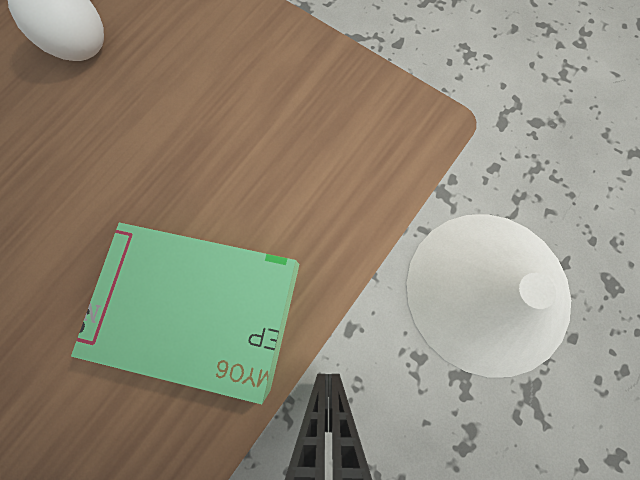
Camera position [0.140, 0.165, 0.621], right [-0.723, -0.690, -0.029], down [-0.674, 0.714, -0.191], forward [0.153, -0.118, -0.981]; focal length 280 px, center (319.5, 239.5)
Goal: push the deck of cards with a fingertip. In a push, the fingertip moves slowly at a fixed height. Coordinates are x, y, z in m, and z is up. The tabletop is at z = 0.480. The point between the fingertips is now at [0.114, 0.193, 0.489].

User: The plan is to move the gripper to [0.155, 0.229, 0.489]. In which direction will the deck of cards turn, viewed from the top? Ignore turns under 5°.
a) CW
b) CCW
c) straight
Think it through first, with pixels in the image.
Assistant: The push goes from [328, 385] to [205, 377].
In the image, it goes mostly left.
The center of mass is at [194, 306].
The push's line passes below the center of mass.
Pushing left, below the center of mass, turns it clockwise.
Answer: a

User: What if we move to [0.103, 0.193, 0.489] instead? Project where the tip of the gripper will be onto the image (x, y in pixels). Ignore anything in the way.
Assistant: [347, 404]

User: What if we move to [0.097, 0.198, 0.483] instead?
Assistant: [349, 417]
